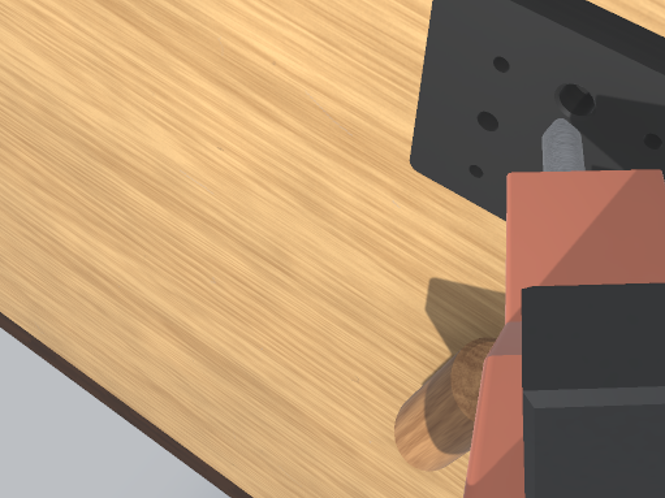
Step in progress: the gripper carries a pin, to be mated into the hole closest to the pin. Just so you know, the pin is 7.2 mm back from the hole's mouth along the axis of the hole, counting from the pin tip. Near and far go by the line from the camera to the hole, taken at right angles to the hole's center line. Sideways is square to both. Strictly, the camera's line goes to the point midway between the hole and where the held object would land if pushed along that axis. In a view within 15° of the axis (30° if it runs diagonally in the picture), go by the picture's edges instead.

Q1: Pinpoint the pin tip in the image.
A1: (560,123)
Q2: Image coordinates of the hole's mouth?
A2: (575,102)
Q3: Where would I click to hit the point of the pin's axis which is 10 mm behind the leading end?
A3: (563,160)
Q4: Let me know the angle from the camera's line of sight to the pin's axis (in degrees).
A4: 42.2
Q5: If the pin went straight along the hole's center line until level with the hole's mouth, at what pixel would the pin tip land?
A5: (575,102)
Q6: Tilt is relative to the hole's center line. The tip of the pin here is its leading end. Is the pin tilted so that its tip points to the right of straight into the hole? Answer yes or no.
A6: no
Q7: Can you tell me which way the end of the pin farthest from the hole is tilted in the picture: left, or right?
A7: Right
